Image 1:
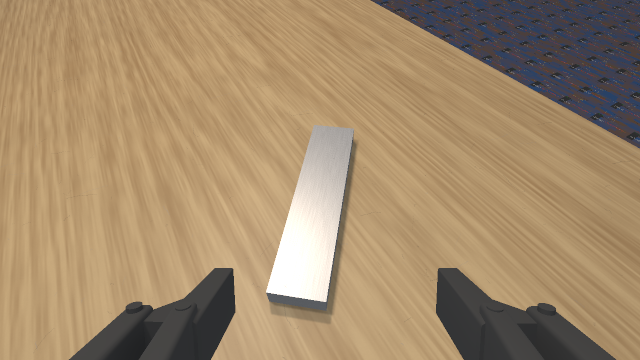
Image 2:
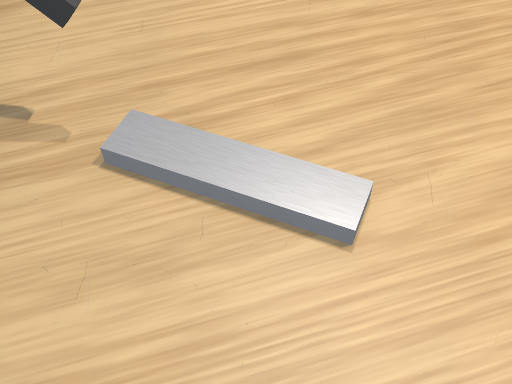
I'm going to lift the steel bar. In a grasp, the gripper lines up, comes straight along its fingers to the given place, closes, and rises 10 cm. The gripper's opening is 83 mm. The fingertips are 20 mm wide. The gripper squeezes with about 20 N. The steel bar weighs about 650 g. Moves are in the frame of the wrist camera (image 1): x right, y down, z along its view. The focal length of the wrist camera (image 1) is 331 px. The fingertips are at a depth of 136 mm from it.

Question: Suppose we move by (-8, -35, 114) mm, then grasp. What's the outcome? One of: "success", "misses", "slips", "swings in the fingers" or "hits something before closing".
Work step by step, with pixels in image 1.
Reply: Open fingertips: (262, 194) and (371, 193)
Their height above the table: 14 mm
Way in: clear.
The fingers overlap it by 12 mm from their tips.
Width at the pads: 39 mm
Once gripped, the pads press on it about 15° from head-on.
Weight: about 650 g
Center of mass: (318, 200)
The pads can hold that.
Answer: success
